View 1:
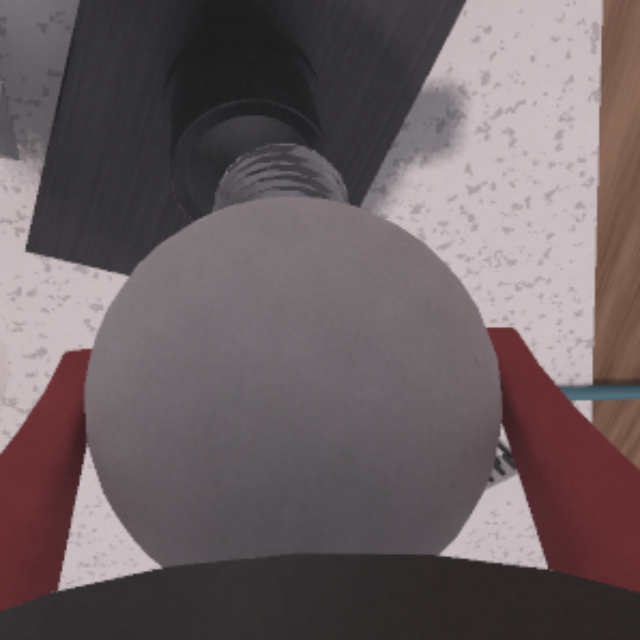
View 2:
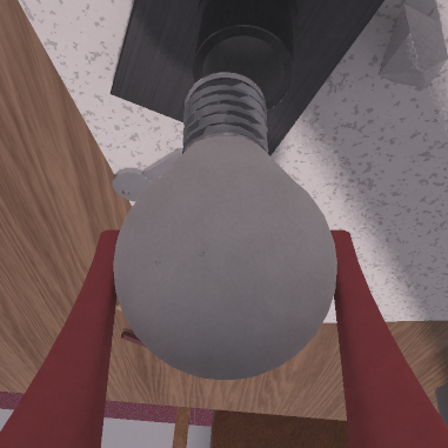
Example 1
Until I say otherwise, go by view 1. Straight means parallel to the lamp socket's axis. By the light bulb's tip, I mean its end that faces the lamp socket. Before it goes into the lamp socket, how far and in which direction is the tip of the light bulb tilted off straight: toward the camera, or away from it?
5.3° away from the camera
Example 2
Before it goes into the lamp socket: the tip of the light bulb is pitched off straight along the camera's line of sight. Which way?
Away from the lens
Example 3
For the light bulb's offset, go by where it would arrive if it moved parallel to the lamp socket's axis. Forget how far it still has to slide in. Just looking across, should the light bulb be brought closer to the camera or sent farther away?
farther away
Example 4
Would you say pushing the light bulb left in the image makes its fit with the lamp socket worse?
No
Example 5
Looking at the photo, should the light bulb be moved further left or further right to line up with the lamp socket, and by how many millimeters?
Further left, 5.0 mm
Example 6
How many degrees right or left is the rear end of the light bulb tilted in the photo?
3.5° left.
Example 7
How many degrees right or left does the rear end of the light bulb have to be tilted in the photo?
3.5° right.
